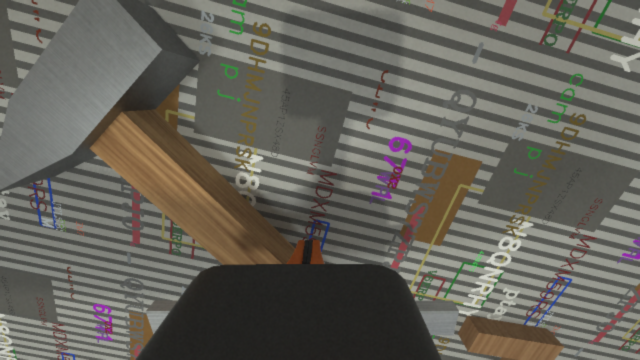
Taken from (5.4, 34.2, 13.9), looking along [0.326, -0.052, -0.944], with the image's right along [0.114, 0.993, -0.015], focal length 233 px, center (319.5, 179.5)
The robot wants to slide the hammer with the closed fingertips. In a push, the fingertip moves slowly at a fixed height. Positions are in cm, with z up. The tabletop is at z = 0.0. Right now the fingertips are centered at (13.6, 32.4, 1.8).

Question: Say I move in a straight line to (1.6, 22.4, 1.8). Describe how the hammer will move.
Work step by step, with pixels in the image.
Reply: The push goes from (309, 243) to (62, 42).
In the image, it goes mostly left.
The center of mass is at (118, 119).
The push's line passes above the center of mass.
Pushing left, above the center of mass, turns it counterclockwise.
Answer: It slides, and turns counterclockwise by about 35° (seen from above).

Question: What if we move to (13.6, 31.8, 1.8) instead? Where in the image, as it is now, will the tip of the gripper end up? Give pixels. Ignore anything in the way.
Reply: (298, 244)

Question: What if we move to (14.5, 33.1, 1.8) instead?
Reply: (321, 255)
